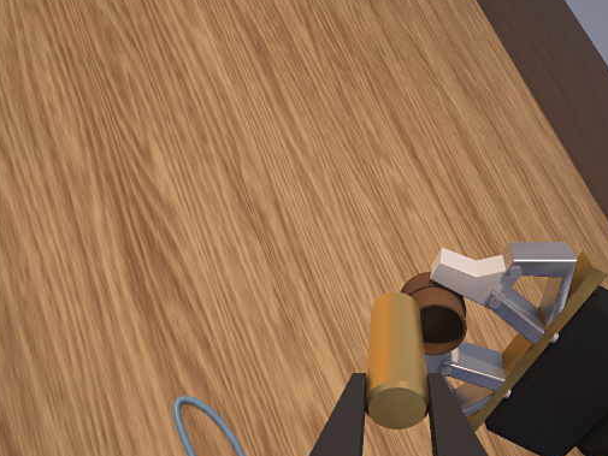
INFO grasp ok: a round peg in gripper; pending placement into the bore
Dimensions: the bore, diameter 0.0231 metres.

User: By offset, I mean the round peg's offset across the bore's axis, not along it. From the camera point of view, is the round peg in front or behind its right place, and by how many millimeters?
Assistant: In front, 12 mm
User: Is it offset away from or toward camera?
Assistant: Toward
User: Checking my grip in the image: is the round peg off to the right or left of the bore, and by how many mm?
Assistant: Left, 15 mm
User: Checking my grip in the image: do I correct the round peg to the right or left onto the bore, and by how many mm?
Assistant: Right, 15 mm
